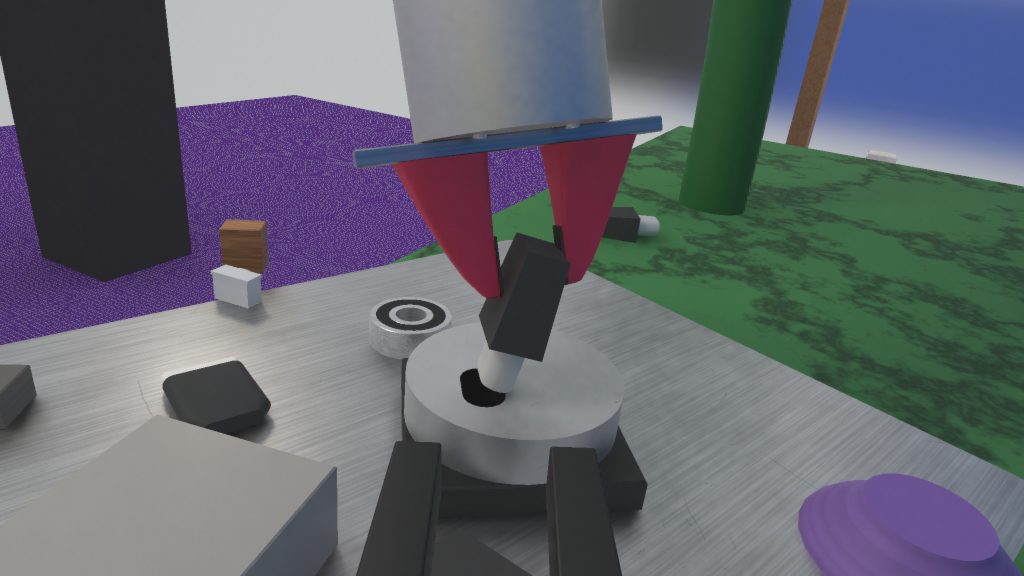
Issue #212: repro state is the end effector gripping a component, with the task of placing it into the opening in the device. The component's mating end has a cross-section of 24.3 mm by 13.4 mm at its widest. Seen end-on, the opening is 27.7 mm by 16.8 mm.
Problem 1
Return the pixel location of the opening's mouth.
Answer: (482,386)
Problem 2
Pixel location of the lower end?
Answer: (494,377)
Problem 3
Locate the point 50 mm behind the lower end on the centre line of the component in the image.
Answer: (536,262)
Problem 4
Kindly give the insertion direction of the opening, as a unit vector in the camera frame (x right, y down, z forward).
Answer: [-0.10, 0.91, 0.41]
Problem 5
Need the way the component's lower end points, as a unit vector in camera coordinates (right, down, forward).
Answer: [-0.33, 0.90, 0.29]
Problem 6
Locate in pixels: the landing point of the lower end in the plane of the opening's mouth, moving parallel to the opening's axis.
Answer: (493,382)
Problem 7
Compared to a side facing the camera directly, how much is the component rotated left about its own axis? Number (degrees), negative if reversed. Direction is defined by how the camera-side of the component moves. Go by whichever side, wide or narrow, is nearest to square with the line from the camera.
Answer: -18
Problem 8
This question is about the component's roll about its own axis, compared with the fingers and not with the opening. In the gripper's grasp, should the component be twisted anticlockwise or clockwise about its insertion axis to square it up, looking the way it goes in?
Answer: Anticlockwise
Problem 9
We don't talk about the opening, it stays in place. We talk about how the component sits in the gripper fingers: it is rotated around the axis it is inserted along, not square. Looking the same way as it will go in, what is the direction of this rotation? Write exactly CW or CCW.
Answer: CW
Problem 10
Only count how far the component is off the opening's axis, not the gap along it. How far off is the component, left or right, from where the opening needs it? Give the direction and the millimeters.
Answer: 4.2 mm right
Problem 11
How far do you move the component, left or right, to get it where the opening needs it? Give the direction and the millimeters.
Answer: 4.2 mm left
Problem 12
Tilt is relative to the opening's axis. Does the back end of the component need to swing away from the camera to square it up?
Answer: No
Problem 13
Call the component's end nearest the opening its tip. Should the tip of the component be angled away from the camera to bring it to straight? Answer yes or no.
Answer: yes
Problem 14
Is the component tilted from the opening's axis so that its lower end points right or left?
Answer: Left
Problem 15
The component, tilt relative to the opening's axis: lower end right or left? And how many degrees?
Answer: Left, 13 degrees
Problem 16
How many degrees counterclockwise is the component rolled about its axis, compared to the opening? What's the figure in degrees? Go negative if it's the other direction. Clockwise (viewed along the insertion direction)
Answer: 0
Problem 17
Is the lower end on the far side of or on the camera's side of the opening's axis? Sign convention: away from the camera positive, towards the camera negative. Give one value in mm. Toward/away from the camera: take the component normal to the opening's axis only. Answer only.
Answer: +4.2
